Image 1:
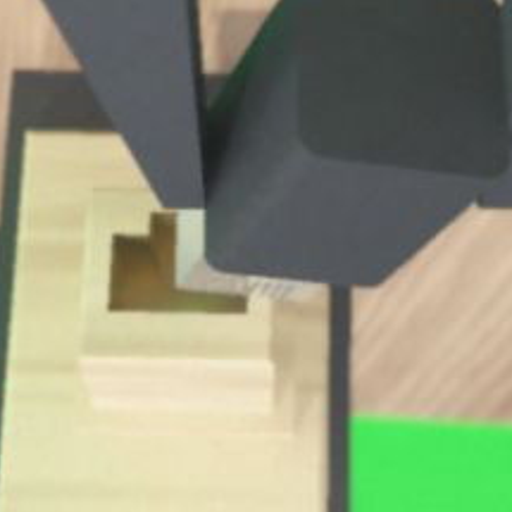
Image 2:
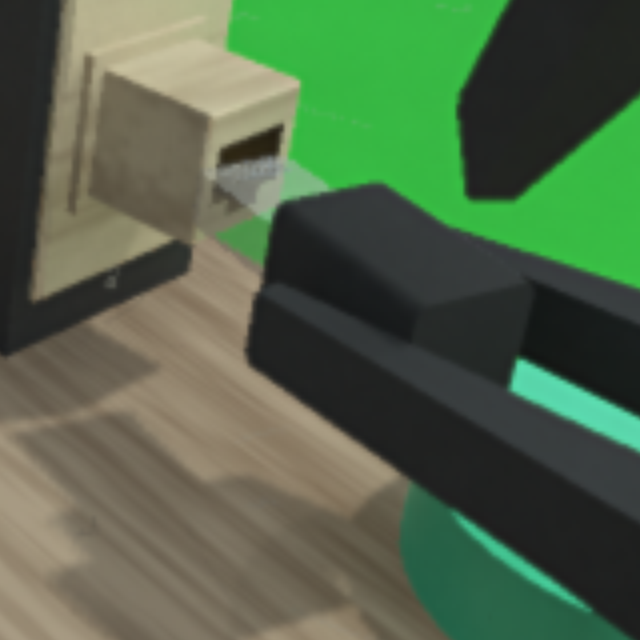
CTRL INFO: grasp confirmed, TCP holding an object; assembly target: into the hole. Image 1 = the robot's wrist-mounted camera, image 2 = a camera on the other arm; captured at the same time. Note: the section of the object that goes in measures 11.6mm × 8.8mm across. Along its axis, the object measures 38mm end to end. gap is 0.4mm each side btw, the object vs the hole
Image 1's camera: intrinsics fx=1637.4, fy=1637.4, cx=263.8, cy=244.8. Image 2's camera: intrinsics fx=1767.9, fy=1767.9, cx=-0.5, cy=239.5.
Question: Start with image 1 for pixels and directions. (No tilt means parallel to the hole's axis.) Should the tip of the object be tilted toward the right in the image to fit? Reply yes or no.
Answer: yes

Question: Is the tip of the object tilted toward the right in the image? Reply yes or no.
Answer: no

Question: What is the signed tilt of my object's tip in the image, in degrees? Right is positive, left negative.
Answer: -17°

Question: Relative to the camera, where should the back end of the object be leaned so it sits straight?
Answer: Away from the camera

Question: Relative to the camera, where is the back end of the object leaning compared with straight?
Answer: Toward the camera

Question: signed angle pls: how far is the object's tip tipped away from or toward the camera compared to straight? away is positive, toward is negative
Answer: +2°

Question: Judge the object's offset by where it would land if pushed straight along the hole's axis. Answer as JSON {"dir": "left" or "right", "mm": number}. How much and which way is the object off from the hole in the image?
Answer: {"dir": "right", "mm": 5}
